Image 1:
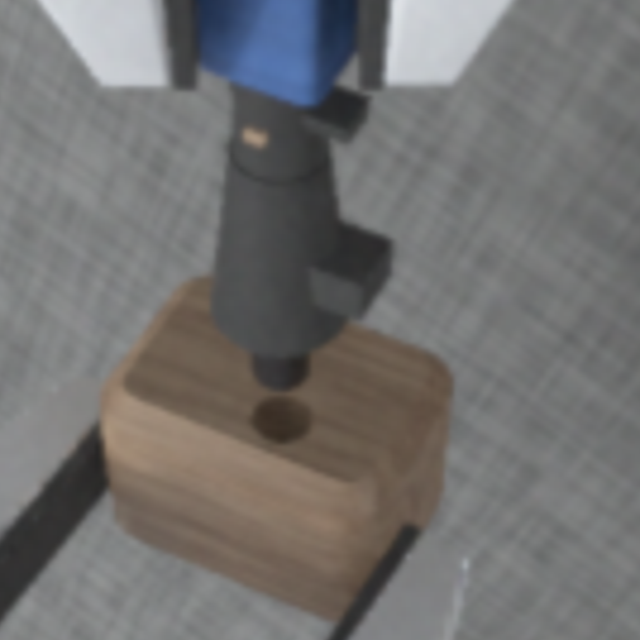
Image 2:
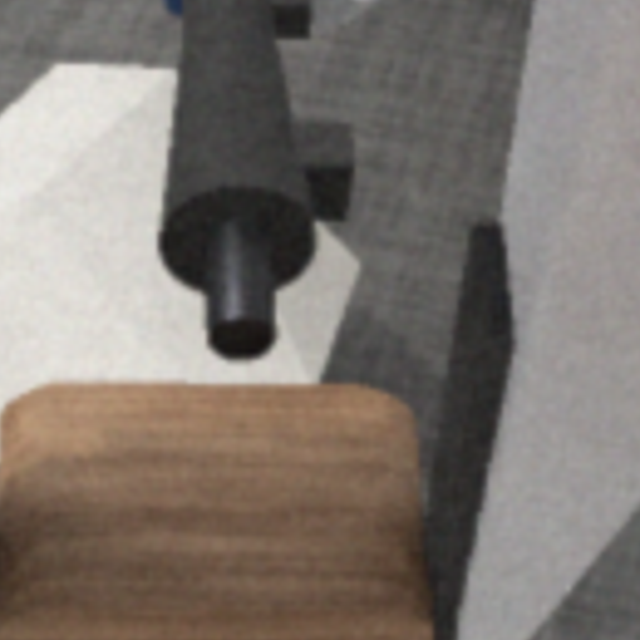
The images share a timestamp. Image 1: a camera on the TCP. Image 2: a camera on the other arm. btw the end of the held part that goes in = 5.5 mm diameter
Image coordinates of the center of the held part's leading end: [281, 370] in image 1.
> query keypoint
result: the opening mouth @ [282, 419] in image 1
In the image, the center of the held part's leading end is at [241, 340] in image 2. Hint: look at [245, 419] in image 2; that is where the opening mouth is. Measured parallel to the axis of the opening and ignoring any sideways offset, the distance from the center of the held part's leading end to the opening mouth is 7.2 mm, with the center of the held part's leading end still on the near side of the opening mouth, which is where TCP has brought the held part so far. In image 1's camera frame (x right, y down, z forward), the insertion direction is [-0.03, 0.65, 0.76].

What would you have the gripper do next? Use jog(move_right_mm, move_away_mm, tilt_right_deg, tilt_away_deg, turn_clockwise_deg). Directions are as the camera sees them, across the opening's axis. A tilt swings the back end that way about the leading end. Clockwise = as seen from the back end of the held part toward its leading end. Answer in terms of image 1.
jog(0.1, 0.1, 0, 0, 0)
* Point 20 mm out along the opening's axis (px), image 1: [281, 274]
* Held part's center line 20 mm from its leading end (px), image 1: [280, 216]
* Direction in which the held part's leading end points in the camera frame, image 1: [-0.03, 0.65, 0.76]
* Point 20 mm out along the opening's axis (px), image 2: [236, 208]
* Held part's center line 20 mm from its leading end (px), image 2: [233, 137]
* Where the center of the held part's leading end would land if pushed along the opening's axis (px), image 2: [245, 418]
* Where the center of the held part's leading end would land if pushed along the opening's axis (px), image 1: [281, 419]
